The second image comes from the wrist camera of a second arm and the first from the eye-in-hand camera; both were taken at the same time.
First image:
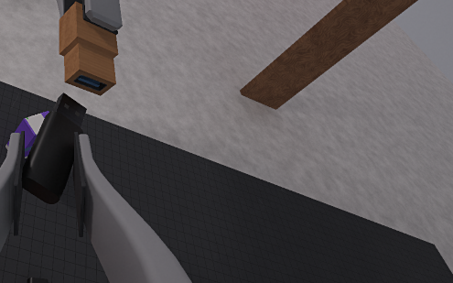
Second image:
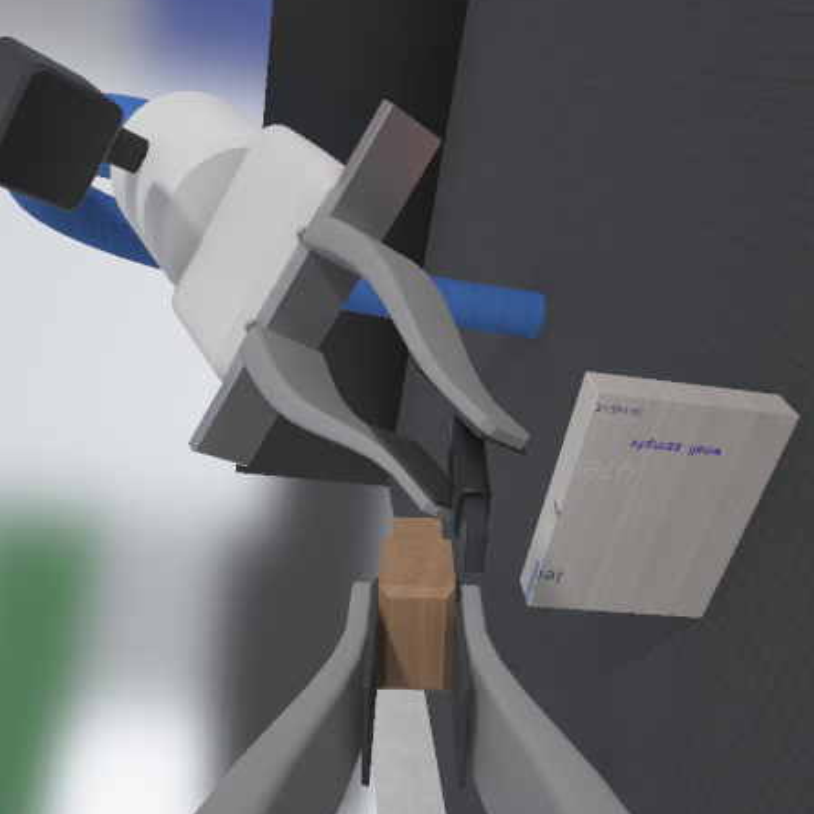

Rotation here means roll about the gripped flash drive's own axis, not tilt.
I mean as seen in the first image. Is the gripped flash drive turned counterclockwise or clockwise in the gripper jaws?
Clockwise
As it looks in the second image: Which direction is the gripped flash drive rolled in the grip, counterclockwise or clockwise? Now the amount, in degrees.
30.8° counterclockwise
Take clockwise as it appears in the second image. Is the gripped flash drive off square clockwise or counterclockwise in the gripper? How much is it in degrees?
30.8° counterclockwise
